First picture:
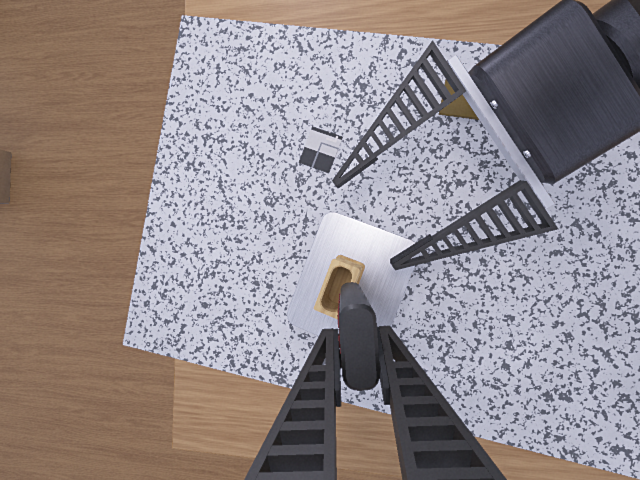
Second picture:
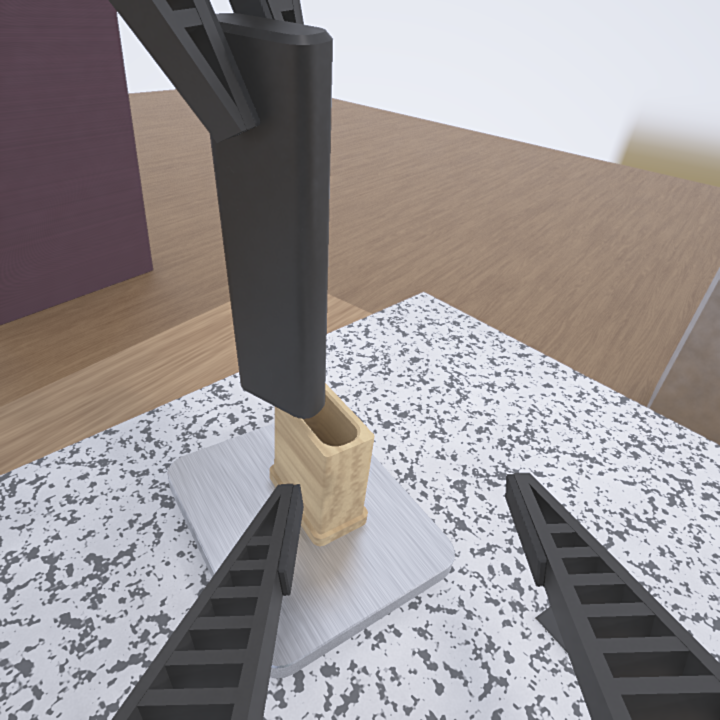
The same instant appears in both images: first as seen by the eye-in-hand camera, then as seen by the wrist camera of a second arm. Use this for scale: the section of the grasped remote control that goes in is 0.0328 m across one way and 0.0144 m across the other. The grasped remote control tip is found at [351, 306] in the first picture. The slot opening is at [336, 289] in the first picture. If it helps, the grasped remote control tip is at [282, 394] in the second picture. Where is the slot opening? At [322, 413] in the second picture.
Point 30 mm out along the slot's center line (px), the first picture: [330, 294]
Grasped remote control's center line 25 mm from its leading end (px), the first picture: [352, 311]
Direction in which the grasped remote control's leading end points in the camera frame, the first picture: [0.06, 0.04, 1.00]
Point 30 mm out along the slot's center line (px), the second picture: [327, 348]
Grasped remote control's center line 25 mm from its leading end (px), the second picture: [279, 340]
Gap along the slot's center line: 11.5 mm
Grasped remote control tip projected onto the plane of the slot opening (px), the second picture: [282, 418]
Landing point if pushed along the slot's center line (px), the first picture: [353, 303]

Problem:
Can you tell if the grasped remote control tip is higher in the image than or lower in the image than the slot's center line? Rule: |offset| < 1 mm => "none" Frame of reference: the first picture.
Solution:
Lower

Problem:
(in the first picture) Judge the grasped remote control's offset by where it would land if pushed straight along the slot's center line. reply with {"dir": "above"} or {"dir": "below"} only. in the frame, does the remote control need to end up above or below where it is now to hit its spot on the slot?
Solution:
{"dir": "above"}

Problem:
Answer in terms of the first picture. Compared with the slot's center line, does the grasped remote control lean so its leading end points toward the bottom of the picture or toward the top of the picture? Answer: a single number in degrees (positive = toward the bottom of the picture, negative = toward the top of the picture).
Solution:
1.4

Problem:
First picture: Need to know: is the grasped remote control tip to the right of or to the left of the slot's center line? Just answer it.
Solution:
Right

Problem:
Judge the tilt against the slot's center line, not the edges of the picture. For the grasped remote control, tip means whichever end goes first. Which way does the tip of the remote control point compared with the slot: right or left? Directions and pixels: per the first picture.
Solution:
Left

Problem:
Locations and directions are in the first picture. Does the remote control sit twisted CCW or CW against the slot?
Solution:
It sits twisted 24.5° CCW.

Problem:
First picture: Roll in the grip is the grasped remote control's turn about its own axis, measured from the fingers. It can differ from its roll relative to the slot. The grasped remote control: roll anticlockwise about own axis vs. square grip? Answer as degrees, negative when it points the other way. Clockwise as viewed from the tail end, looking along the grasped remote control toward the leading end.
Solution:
0.0
